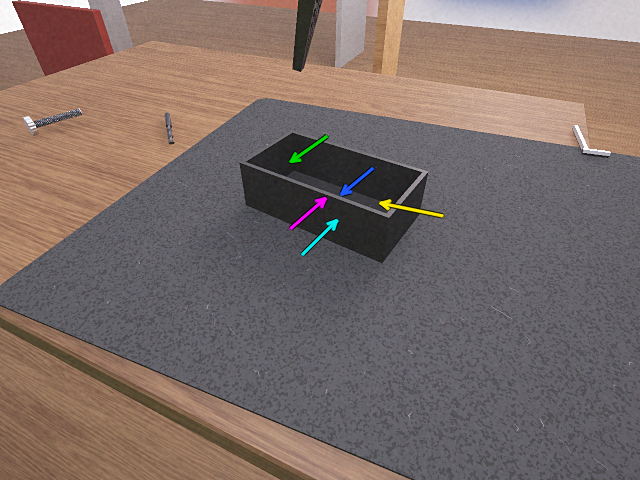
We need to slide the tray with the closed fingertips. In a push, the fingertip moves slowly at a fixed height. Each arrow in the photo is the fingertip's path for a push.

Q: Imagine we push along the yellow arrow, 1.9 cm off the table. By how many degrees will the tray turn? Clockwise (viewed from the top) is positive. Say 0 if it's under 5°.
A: 0
